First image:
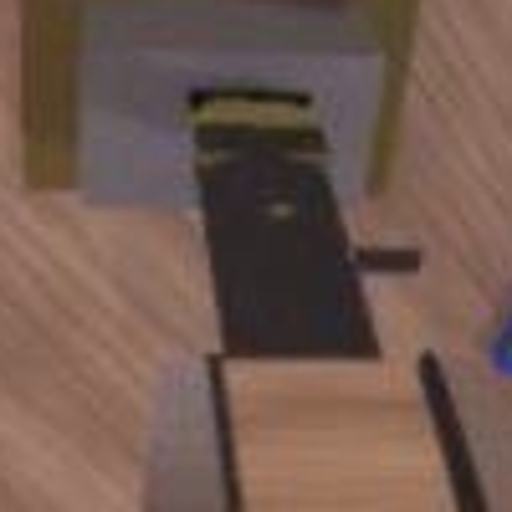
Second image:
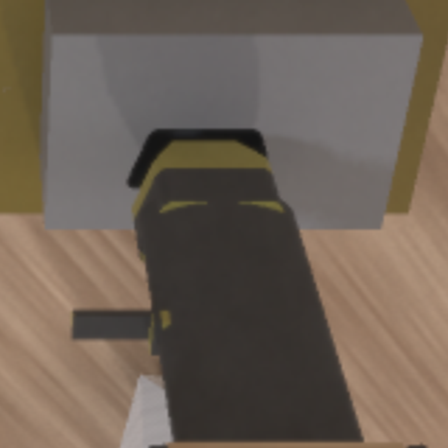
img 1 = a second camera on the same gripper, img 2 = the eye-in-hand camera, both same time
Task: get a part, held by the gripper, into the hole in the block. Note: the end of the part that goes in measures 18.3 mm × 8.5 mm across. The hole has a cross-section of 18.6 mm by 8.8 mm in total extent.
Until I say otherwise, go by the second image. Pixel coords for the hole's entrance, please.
[202, 159]
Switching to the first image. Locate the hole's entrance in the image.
[248, 116]
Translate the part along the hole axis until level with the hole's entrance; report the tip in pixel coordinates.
[248, 116]
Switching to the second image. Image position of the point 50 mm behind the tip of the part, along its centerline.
[263, 424]
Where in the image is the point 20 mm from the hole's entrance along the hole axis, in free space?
[223, 250]
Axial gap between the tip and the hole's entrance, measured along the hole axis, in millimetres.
0.1 mm
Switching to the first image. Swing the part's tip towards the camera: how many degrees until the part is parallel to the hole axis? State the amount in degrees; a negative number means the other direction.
0
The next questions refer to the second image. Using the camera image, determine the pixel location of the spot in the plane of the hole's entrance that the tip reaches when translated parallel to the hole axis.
[202, 159]
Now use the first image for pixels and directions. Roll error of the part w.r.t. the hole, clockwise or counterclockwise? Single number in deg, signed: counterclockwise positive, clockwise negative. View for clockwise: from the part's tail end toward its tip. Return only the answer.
0
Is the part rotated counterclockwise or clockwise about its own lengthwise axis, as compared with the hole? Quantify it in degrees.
0°
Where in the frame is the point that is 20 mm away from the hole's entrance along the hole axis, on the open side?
[266, 194]
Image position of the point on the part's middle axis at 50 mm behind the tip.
[300, 345]
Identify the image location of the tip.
[248, 116]
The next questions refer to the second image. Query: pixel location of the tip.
[202, 159]
